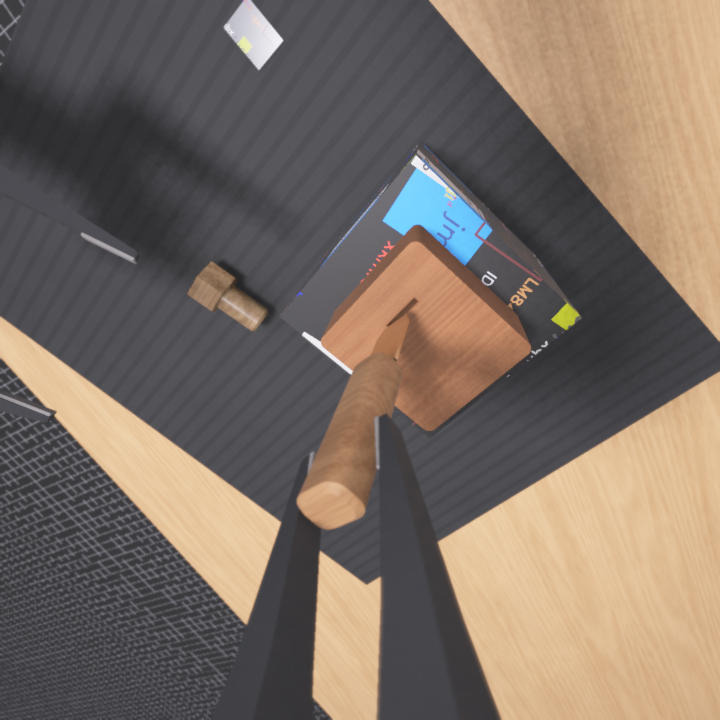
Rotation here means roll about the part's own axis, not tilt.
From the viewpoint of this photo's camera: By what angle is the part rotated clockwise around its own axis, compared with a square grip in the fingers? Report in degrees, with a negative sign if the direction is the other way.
-8
